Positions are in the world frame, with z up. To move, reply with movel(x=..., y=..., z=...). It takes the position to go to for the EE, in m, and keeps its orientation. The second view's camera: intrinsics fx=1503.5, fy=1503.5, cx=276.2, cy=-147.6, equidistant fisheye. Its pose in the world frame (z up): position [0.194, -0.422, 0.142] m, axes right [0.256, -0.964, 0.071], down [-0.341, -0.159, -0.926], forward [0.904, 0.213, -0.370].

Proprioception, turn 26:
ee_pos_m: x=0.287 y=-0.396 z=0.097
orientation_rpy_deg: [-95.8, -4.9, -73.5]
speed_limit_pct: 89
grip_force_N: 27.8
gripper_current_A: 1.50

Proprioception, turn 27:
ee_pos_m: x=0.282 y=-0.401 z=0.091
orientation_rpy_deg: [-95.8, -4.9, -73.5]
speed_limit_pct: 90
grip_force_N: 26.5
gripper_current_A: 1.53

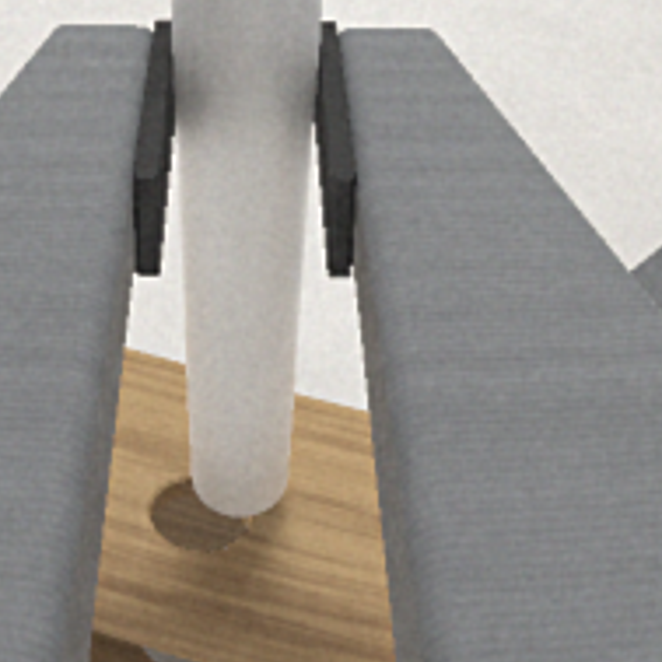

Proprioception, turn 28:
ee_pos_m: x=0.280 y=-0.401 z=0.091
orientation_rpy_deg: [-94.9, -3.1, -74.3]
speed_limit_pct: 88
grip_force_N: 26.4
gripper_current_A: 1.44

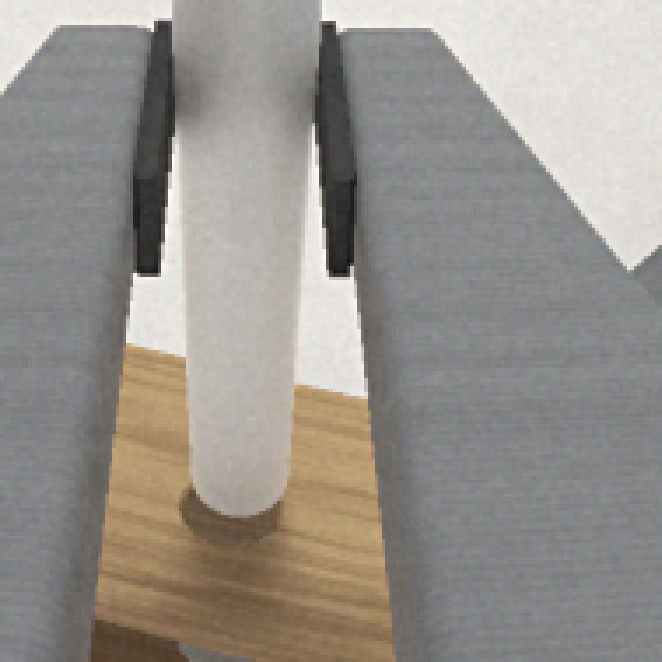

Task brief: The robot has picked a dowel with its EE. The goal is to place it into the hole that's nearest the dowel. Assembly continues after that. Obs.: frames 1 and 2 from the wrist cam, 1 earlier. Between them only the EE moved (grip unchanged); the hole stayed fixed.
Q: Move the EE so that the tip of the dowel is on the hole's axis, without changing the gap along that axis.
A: movel(x=0.279, y=-0.400, z=0.091)
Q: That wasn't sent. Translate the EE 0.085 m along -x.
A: movel(x=0.195, y=-0.401, z=0.091)
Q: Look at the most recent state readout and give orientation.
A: [-94.9, -3.1, -74.3]
